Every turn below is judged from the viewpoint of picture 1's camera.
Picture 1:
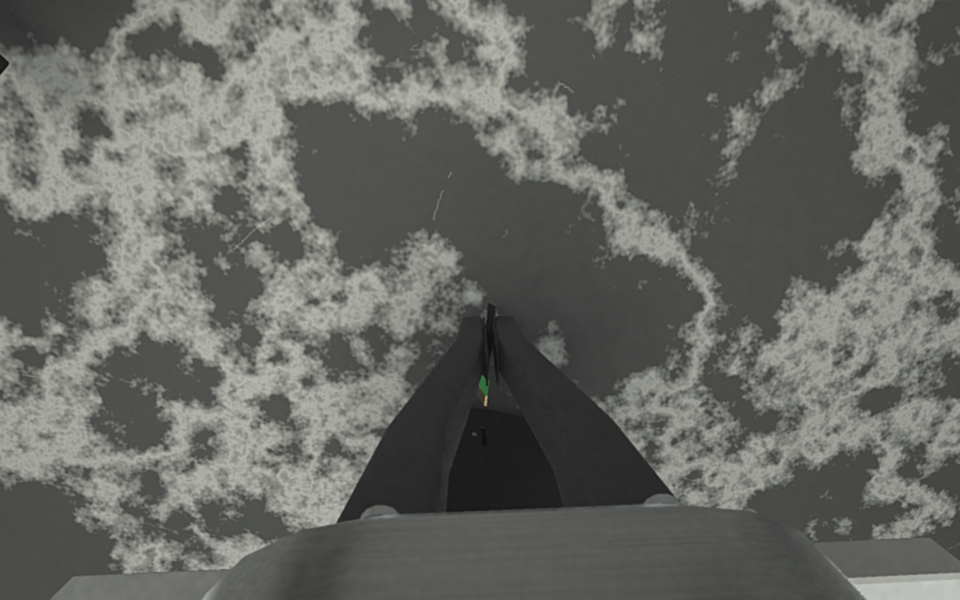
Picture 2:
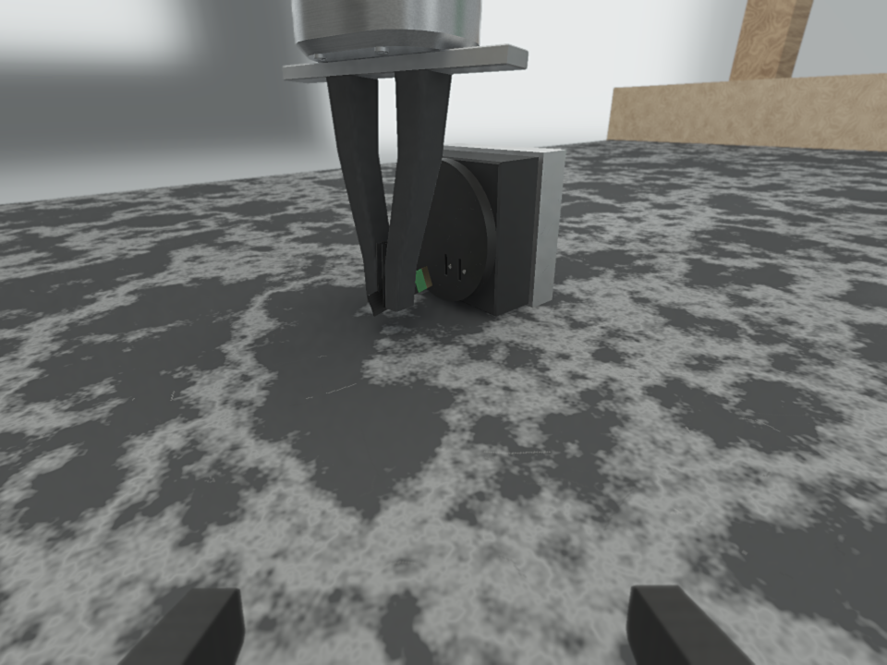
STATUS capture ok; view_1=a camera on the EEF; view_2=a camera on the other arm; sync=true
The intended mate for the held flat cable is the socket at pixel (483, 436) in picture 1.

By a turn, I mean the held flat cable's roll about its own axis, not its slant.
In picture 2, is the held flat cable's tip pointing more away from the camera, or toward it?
away
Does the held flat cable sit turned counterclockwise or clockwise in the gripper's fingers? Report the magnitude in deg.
13 degrees counterclockwise
